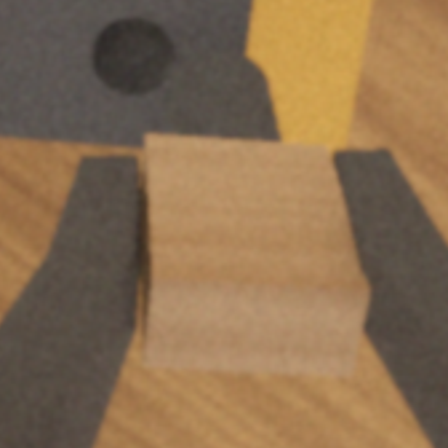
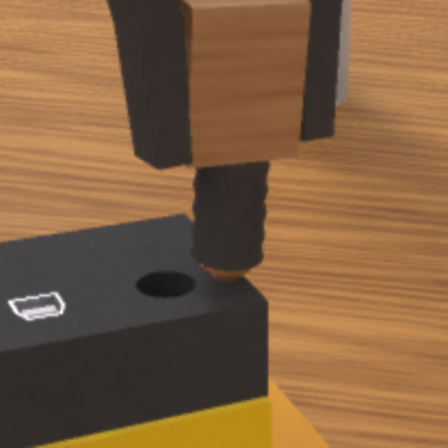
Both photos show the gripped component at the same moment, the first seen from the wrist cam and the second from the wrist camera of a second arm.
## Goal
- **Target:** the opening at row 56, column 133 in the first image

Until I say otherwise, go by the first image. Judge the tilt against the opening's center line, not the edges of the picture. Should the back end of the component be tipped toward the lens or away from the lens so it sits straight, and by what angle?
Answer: Toward the lens, 3°

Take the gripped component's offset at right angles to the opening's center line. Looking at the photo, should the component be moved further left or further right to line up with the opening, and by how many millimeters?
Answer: Further left, 12 mm

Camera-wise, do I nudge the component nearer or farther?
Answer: nearer

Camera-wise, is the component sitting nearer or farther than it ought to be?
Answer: farther

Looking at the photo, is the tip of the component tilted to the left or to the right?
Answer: To the left.
